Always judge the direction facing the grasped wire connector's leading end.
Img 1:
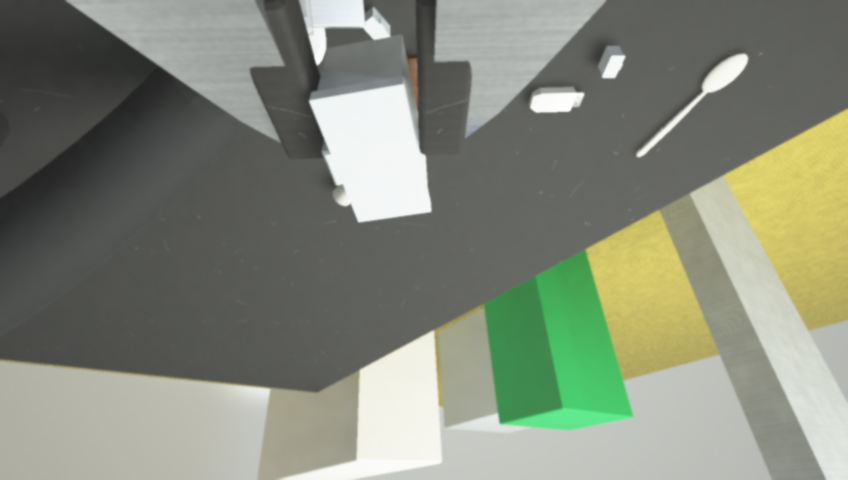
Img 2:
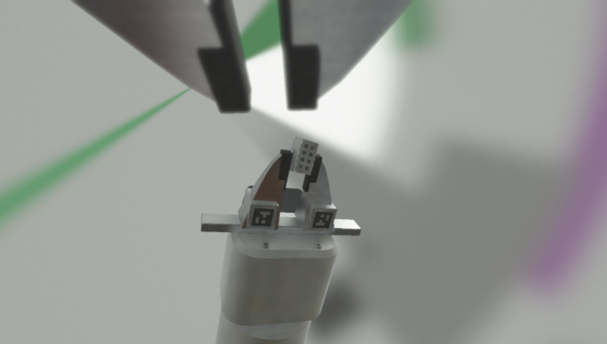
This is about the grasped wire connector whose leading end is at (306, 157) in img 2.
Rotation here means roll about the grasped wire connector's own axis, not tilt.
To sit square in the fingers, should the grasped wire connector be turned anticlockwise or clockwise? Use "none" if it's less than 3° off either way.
anticlockwise
